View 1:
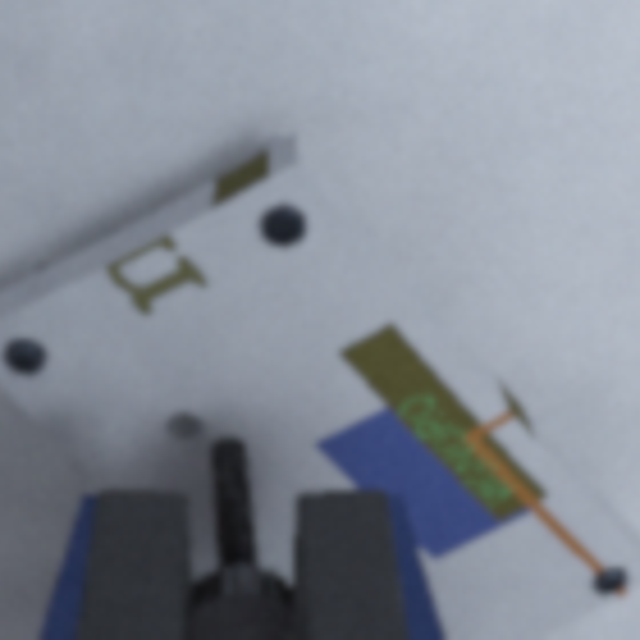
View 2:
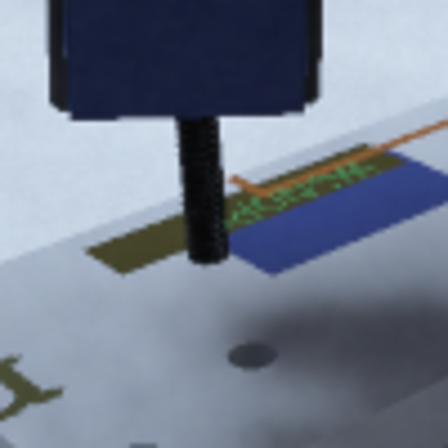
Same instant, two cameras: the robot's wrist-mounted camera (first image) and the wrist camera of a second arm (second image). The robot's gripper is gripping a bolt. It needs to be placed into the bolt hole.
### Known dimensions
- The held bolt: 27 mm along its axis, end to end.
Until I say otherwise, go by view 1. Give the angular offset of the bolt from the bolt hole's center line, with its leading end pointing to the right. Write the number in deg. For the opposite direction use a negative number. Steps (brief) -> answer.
Leading end at (228, 447)
20 mm back along its center line: (238, 571)
If it were straight, that would be at (227, 575)
The difference has a component of 10.7 px to the right
At about 10.95 px/mm, that's 10.7 / 10.95 = 1.0 mm
Its tail end leans asin(1.0 / 20) = 3° that way, so its leading end points to the left
So: -3
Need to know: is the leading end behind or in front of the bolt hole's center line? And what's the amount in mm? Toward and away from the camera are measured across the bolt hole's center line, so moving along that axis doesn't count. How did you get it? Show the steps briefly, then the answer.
View 1: leading end at (228, 447), bolt hole at (184, 426)
View 2: leading end at (208, 256), bolt hole at (252, 356)
Let g be the gap along the axis, d the offset away from view 1's camera, and s the offset to the right in view 1
s ≈ 4.9 mm
In view 1 it looks 2.2 mm out along the axis: 0.65 g + 0.76 d - 0.02 s = 2.2
In view 2 it looks -3.4 mm across the axis (right is positive): 1.0 d - 0.01 s = -3.4
Solving: g = 7.5 mm, d = -3.4 mm
So: in front, 3.4 mm
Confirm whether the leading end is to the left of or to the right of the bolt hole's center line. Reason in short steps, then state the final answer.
Leading end at (228, 447), bolt hole at (184, 426)
Gap along the axis ≈ 7.5 mm
Pushed straight in, it lands at (229, 406)
Its miss has a component of 44.1 px to the right
Scale that way ≈ 8.99 px/mm
Offset = 44.1 / 8.99 = 4.9 mm
So: right
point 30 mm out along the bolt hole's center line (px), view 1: (172, 612)
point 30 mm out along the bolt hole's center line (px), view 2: (236, 39)
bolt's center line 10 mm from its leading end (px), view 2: (199, 153)
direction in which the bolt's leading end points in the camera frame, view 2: [0.08, 0.95, 0.31]
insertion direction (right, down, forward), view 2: [0.05, 0.93, 0.36]
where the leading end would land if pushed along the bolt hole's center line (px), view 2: (212, 330)
